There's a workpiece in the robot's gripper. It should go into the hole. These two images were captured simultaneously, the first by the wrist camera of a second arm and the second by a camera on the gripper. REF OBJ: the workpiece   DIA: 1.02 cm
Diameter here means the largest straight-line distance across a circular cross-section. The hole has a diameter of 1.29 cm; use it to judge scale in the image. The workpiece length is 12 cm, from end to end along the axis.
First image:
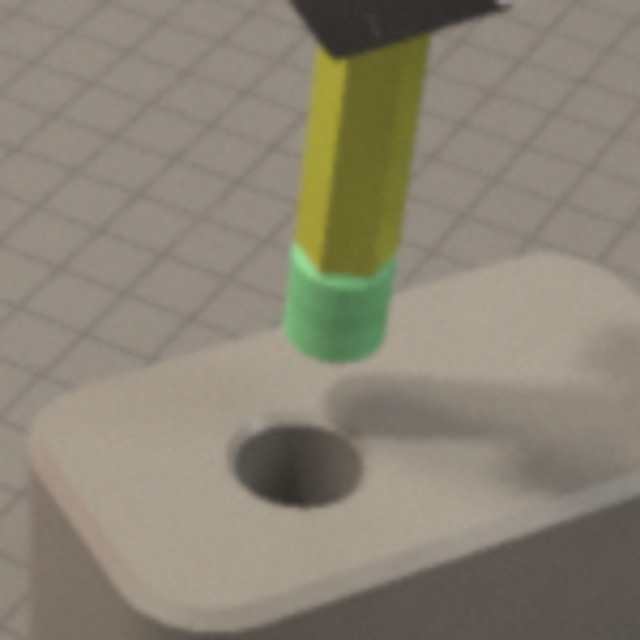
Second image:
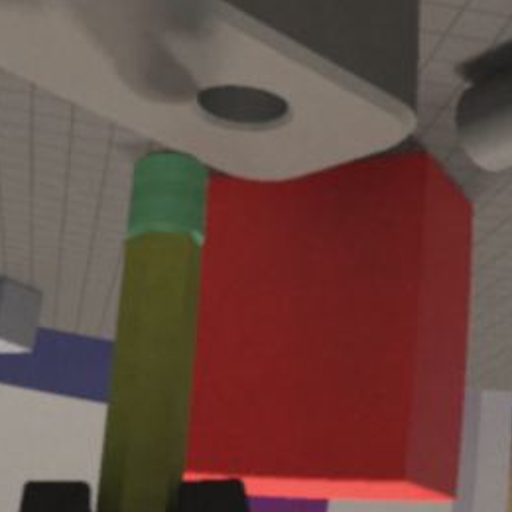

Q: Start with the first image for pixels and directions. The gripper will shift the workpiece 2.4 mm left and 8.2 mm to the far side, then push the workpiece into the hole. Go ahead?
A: Not yet. That move goes the wrong way. Tilt the workpiece's rear end 2 deg left and 5 deg to the far side, pivoting on its leading end. Move the workpiece 2.4 mm left and 8.2 mm to the near side. Then push it straight in.

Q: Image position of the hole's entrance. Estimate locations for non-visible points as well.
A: (299, 458)

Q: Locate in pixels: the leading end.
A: (333, 335)

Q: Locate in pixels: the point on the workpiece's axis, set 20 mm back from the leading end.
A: (355, 182)

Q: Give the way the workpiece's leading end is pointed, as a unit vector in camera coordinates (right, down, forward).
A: [-0.08, 0.74, 0.67]

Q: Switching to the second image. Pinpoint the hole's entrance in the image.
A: (241, 109)

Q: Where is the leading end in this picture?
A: (171, 163)

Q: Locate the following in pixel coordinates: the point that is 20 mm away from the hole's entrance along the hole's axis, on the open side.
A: (223, 243)

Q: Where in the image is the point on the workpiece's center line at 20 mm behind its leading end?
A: (158, 301)

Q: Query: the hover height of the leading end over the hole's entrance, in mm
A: 9.4

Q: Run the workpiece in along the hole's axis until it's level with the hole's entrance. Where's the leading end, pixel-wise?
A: (181, 102)

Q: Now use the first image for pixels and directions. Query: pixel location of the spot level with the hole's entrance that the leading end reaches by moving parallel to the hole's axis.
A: (328, 408)

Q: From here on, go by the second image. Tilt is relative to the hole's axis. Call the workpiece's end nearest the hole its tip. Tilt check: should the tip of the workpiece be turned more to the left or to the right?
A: right
